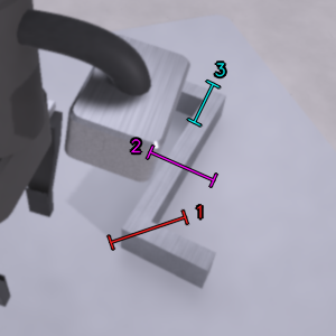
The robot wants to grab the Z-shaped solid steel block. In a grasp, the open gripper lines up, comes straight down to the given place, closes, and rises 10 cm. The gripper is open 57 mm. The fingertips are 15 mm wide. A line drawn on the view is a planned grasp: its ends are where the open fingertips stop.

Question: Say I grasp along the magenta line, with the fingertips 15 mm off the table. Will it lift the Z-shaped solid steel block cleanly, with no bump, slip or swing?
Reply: Yes.
